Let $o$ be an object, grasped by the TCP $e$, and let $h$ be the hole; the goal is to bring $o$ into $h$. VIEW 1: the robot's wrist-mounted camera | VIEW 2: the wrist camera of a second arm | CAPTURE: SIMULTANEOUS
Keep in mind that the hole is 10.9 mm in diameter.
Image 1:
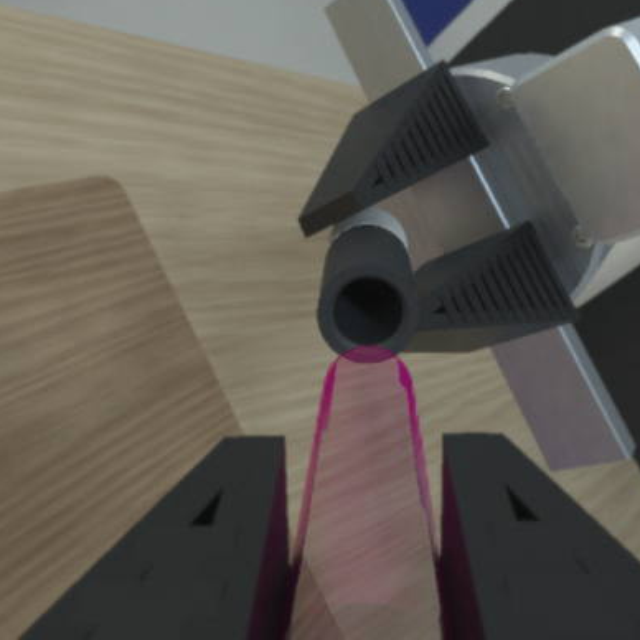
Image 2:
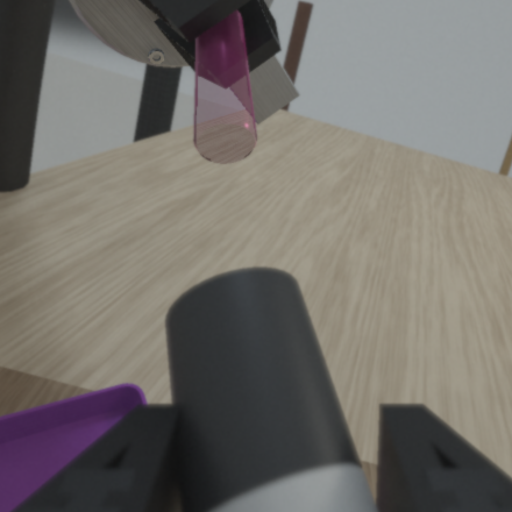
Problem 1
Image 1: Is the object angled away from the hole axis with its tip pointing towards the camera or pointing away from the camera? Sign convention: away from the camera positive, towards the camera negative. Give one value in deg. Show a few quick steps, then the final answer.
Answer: If it were straight, the object would be seen about 32° from end-on
It's seen about 23° from end-on
Its rear end leans 32 - 23 = 9° towards the camera, so its tip points away from the camera
Answer: +9

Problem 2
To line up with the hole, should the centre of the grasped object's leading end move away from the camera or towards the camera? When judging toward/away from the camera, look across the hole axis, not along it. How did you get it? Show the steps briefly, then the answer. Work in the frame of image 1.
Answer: Image 1: tip at (368, 389), hole at (367, 314)
Image 2: tip at (225, 144), hole at (235, 308)
Let g be the gap along the axis, d the offset away from image 1's camera, and s the offset to the right in image 1
s ≈ -0.1 mm
In image 1 it looks 7.8 mm out along the axis: 0.45 g + 0.89 d = 7.8
In image 2 it looks 23.8 mm out along the axis: 0.89 g - 0.19 d + 0.42 s = 23.8
Solving: g = 25.9 mm, d = -4.3 mm
Answer: Away
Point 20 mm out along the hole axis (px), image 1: (368, 395)
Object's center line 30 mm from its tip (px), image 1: (365, 599)
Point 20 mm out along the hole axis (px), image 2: (208, 184)
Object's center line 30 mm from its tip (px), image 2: (220, 41)
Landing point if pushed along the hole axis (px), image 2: (267, 291)
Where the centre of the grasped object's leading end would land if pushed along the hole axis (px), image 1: (367, 286)
